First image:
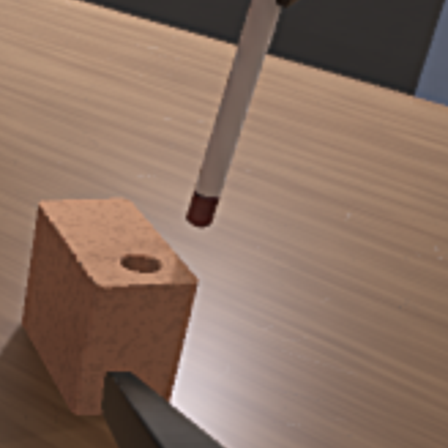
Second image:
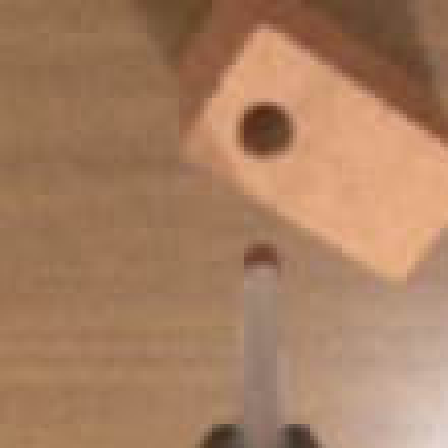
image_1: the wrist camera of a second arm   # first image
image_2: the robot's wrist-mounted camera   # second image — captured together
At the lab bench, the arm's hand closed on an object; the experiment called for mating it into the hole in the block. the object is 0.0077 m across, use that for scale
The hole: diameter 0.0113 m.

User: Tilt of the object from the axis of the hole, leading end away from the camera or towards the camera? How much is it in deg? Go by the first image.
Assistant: 4.8° away

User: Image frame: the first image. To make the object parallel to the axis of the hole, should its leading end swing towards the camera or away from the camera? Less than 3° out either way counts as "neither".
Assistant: towards

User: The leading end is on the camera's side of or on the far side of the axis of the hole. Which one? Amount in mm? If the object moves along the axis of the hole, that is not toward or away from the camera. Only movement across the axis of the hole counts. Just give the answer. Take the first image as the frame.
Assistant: 21.7 mm to the far side

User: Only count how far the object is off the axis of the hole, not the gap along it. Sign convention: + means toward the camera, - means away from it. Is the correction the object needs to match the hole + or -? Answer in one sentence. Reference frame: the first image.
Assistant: The correction is +.

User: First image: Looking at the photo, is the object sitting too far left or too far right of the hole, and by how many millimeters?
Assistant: Too far right, 13.4 mm

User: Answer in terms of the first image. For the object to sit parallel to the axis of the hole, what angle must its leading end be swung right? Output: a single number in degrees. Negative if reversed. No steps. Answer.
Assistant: 3.8

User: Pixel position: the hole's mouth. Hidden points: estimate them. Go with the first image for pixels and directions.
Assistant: x=140, y=263

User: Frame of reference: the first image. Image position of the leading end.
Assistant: x=198, y=222

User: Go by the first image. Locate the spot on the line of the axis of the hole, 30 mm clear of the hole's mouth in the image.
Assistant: x=161, y=163

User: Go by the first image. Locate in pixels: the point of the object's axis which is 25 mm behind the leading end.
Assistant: x=222, y=145

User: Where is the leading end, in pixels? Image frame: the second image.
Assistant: x=262, y=258

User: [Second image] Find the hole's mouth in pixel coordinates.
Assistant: x=265, y=130

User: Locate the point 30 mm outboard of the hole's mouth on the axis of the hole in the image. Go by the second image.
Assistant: x=281, y=194

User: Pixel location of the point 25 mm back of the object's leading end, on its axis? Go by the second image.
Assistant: x=261, y=314

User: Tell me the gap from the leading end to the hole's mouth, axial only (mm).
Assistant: 5.7

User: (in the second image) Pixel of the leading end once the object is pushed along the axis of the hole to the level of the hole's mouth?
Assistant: x=259, y=245

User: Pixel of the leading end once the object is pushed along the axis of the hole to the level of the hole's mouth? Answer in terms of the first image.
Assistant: x=193, y=240
